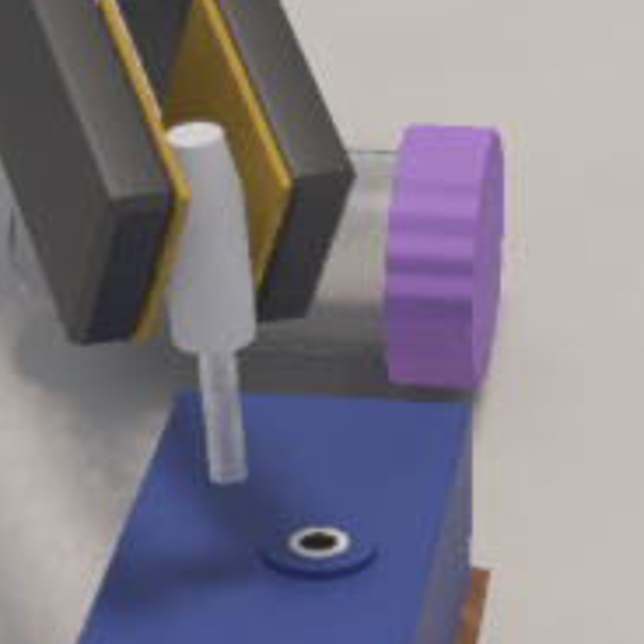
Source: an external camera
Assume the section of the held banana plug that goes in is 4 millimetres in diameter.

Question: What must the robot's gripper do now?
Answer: Tilt the held banana plug's tail end 4° right, pivoting on its tip. Shift the held banana plug 0.010 m right and 0.005 m away from the camera. Then slide it straight in.
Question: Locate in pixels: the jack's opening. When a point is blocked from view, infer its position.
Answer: (318, 542)
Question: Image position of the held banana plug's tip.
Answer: (229, 479)
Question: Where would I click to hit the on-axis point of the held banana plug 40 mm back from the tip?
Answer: (195, 148)
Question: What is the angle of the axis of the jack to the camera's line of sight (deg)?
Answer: 61°
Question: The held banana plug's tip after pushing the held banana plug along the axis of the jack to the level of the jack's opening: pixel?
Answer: (231, 564)
